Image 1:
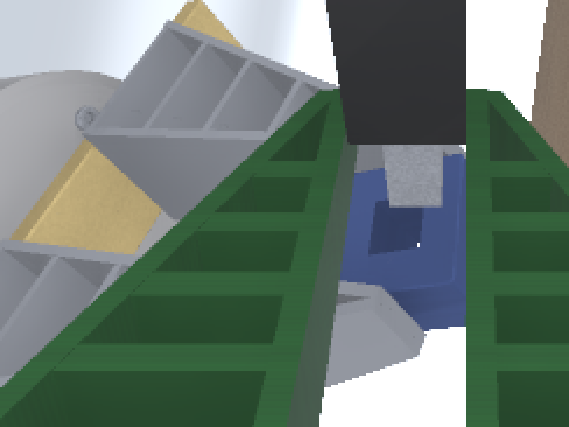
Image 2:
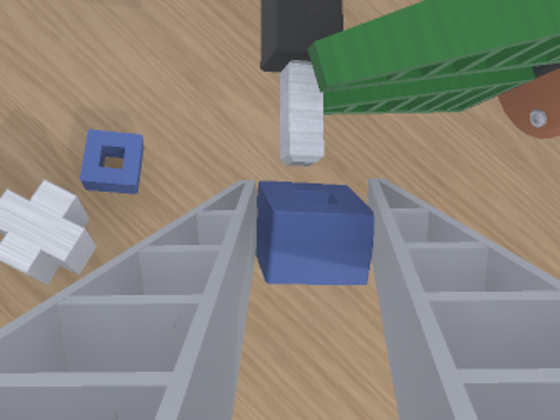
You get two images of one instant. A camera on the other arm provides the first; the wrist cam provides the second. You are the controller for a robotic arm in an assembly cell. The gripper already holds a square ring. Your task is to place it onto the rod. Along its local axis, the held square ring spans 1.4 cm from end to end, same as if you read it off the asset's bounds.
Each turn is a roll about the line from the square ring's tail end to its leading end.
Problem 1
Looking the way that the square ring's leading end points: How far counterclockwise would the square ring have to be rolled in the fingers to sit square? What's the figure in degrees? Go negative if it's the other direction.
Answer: 14
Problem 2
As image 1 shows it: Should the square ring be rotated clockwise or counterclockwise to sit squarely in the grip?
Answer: Clockwise
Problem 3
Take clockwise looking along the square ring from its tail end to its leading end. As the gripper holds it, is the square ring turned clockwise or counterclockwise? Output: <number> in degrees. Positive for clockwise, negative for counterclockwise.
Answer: 14
